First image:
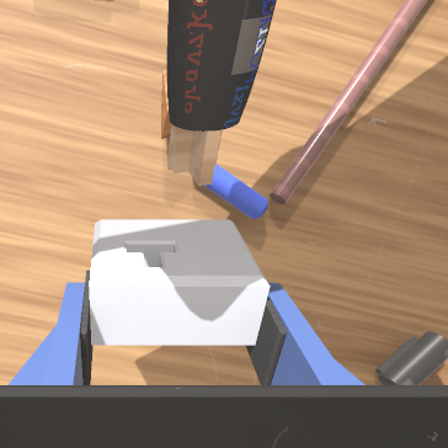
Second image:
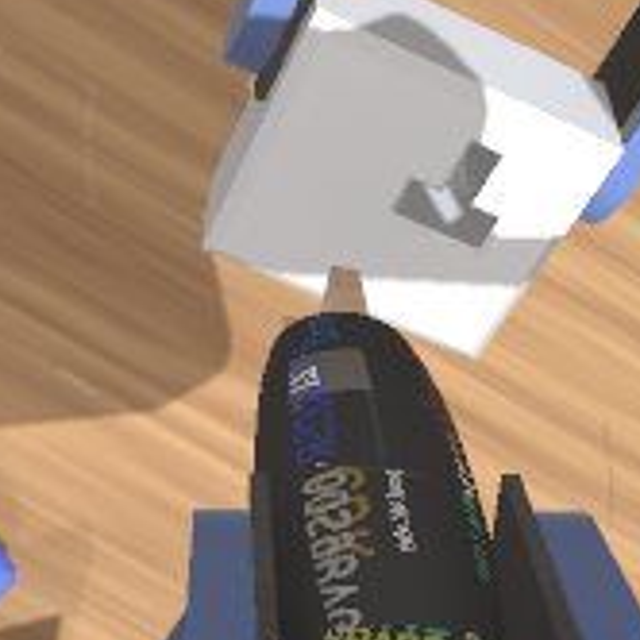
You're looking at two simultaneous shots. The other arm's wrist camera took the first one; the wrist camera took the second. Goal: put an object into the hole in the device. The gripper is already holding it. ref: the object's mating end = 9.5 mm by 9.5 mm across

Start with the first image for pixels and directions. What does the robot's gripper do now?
Swing the object's rear end 10.9° to the far side, pivoting on its tip. Roll it 13.0° clockwise, as seen from its rear end. Move the object 7.6 mm left and 11.5 mm to the near side. Then slide it straight in.
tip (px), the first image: (196, 174)
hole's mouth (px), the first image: (152, 253)
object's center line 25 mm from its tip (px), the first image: (217, 35)
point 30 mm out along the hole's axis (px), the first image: (161, 92)
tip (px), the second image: (333, 310)
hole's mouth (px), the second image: (461, 193)
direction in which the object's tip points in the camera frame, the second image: [-0.01, -0.58, 0.81]
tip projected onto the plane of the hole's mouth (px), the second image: (334, 238)
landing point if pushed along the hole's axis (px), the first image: (190, 231)
